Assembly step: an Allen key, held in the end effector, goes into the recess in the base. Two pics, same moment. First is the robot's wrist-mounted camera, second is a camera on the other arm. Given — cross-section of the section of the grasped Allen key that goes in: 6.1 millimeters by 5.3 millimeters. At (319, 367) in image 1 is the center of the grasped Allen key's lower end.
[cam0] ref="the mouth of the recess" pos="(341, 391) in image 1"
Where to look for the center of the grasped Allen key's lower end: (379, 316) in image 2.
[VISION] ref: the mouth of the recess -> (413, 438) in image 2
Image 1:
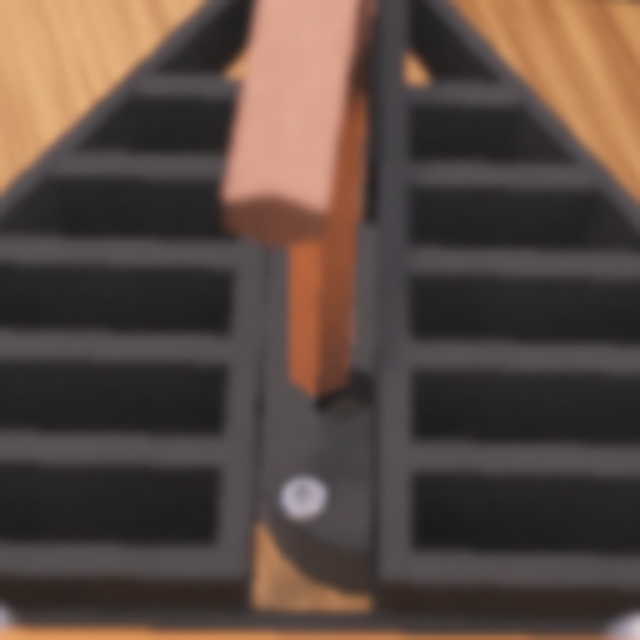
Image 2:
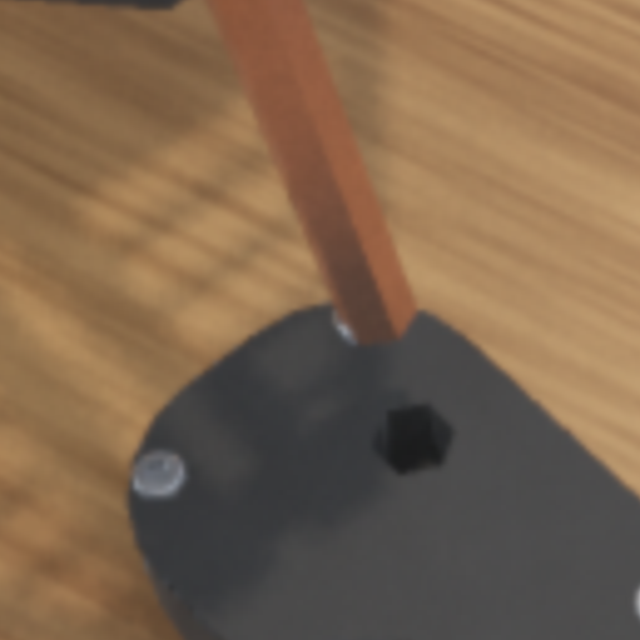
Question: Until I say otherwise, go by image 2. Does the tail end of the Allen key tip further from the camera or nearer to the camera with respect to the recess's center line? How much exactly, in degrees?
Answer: further, 1°

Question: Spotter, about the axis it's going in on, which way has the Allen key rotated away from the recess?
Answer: Clockwise

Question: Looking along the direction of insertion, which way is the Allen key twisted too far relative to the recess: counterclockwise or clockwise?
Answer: clockwise

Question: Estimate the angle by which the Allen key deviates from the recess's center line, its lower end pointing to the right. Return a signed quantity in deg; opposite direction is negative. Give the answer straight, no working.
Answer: 6

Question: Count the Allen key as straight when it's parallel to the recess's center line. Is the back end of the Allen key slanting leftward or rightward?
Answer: It slants leftward.

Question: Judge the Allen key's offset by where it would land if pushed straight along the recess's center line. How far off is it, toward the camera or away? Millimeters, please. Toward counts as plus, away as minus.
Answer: -4.0 mm

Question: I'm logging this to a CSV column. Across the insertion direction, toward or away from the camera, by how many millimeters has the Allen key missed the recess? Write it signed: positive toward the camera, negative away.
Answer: -4.0
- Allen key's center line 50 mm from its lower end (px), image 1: (329, 65)
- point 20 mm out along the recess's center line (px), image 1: (328, 283)
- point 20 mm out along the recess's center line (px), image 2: (386, 298)
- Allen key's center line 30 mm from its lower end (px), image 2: (281, 68)
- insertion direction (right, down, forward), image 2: [0.00, 0.44, 0.90]
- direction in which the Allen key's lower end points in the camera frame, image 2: [0.11, 0.44, 0.89]
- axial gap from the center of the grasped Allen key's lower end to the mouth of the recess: 11.9 mm
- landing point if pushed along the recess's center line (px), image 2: (396, 398)
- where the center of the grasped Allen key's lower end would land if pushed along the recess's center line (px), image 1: (328, 428)

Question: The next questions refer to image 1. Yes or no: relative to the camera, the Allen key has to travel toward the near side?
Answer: No
